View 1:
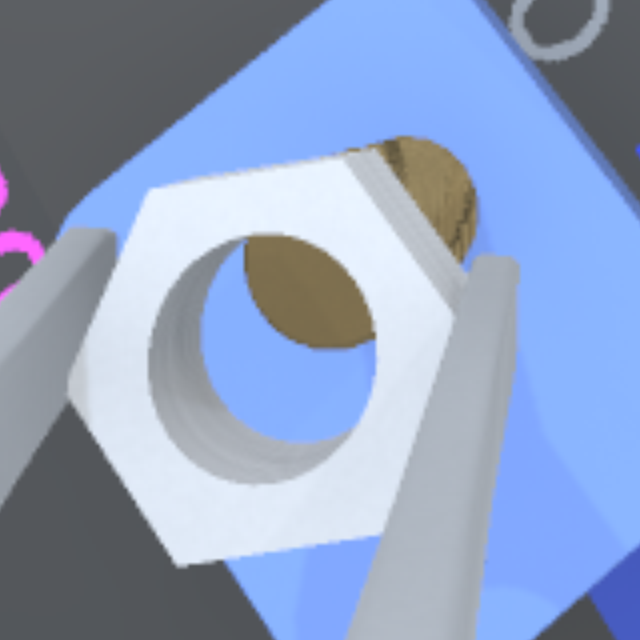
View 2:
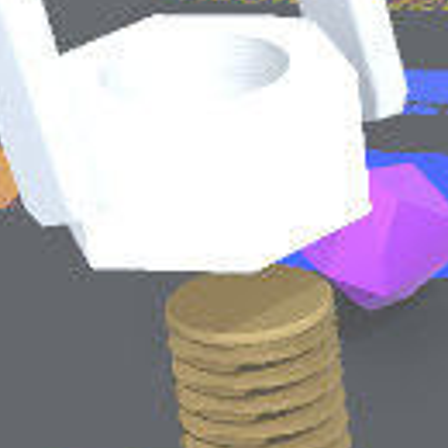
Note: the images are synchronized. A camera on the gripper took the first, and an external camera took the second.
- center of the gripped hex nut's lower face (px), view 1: [304, 327]
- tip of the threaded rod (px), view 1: [330, 253]
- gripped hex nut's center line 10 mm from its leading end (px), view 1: [274, 348]
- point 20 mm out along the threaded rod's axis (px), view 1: [273, 285]
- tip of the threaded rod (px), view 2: [248, 297]
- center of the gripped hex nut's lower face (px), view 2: [212, 210]
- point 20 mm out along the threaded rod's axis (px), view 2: [222, 90]
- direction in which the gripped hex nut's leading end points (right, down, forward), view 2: [0.04, 0.85, 0.52]
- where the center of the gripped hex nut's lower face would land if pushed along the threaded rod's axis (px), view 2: [221, 280]
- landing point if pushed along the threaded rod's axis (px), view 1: [323, 314]
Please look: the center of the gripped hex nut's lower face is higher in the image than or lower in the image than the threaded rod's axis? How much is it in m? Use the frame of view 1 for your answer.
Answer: lower, 0.0048 m
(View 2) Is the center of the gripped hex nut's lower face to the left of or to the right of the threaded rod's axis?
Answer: left
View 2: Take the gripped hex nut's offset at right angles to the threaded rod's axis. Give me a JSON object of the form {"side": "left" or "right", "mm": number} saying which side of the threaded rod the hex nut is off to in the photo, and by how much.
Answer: {"side": "left", "mm": 2.2}
